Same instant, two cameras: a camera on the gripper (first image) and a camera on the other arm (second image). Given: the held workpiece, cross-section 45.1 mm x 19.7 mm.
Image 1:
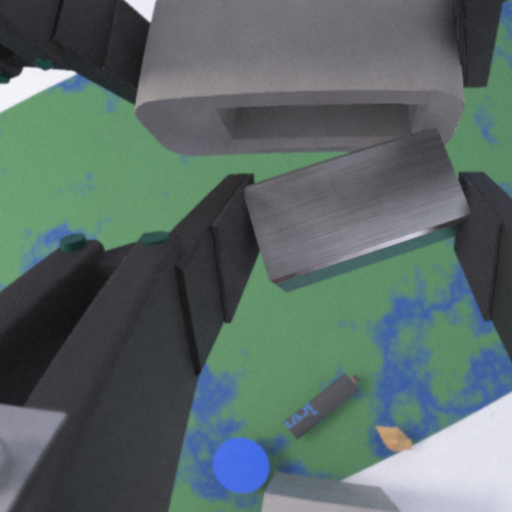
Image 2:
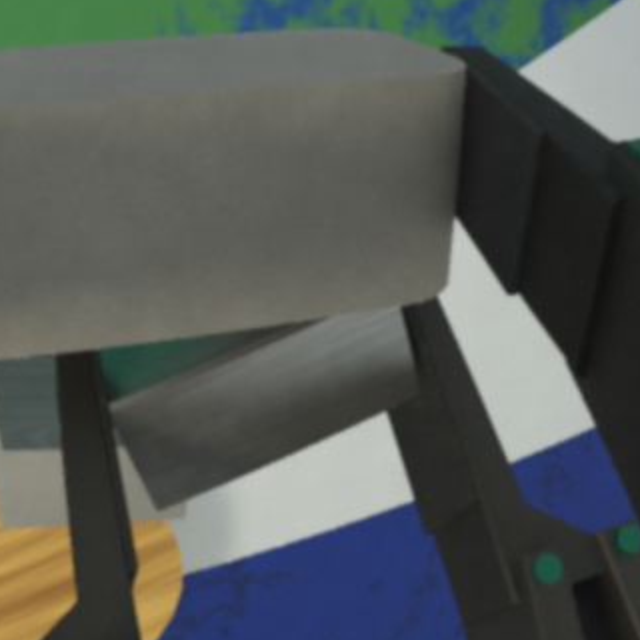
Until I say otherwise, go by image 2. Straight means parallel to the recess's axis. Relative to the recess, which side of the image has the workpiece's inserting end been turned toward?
Left

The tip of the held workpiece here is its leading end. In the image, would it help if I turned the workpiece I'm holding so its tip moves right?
Yes
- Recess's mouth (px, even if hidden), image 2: (200, 270)
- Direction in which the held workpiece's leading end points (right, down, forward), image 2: [-0.33, -0.88, -0.36]
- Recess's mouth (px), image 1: (317, 127)

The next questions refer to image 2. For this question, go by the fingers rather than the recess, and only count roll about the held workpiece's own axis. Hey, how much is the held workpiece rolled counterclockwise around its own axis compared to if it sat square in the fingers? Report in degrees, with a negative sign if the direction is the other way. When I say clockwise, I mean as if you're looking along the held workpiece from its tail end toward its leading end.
0
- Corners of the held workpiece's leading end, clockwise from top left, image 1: (245, 186), (431, 127), (422, 156), (260, 207)

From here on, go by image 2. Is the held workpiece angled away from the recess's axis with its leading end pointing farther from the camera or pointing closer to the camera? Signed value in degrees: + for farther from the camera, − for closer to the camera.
-5

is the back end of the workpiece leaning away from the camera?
yes
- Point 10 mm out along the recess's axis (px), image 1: (316, 167)
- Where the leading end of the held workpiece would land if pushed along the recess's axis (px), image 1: (341, 131)
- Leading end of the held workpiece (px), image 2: (233, 315)
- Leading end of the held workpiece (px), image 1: (341, 169)
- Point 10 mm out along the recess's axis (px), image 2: (202, 331)

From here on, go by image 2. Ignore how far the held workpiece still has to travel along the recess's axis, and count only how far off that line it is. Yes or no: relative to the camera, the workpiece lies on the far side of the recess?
Yes
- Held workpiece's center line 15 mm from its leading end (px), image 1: (361, 227)
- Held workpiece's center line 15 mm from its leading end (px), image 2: (261, 390)
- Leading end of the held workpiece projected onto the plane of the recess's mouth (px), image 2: (233, 257)
